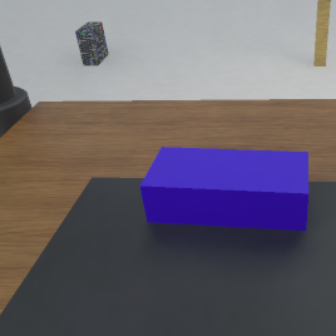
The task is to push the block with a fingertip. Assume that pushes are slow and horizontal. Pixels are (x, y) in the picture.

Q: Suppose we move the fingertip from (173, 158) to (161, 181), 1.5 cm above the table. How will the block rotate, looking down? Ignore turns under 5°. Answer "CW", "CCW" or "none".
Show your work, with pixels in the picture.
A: In the picture, it goes mostly down.
The center of mass is at (229, 186).
The push's line passes left of the center of mass.
Pushing down, left of the center of mass, turns it counterclockwise.
Answer: CCW
